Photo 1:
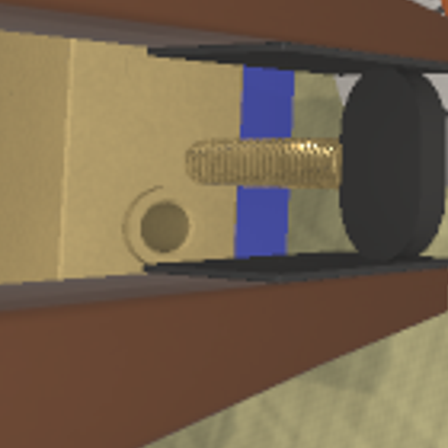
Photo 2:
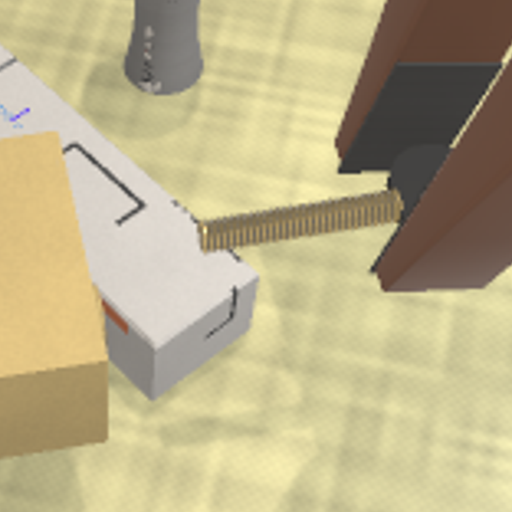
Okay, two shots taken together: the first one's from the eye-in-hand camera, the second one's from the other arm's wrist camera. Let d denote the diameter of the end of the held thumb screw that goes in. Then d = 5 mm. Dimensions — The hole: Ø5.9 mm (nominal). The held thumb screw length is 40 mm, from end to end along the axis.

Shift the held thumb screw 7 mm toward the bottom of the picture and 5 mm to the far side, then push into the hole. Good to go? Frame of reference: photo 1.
Yes. It's already straight, so go ahead.
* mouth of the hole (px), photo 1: (168, 227)
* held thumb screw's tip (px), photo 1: (204, 162)
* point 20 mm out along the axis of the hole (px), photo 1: (261, 233)
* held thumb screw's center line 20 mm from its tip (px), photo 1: (308, 163)
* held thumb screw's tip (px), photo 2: (200, 237)
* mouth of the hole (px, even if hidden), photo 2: (100, 316)
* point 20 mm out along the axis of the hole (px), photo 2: (241, 294)
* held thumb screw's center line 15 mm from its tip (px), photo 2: (306, 220)
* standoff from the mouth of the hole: 16 mm
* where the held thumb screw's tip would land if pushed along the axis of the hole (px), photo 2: (90, 254)
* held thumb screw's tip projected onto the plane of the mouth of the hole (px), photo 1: (133, 162)
